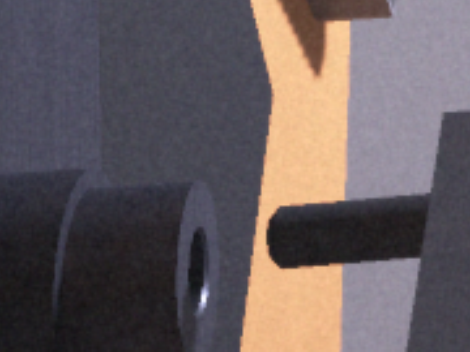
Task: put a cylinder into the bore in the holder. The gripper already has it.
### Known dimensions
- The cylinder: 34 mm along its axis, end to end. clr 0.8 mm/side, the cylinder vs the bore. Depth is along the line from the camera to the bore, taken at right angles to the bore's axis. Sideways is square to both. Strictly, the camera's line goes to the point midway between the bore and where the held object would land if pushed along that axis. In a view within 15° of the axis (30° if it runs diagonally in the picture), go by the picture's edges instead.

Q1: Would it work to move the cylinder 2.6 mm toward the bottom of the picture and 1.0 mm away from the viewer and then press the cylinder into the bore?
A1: Yes. It's already straight, so go ahead.
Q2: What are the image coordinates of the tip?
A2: [270, 238]
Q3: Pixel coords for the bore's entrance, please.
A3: [199, 271]
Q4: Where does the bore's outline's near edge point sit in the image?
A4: [189, 272]
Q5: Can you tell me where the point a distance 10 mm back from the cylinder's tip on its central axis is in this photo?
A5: [369, 229]
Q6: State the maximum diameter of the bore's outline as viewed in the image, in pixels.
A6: 81 px
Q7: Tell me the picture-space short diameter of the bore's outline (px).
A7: 18 px
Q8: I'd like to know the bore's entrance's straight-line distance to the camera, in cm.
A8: 14.4 cm
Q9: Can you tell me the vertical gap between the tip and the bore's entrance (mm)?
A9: 7.4 mm
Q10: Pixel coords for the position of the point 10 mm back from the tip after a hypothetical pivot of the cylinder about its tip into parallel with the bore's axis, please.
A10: [369, 231]
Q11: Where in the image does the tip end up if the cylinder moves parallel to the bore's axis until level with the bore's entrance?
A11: [196, 243]
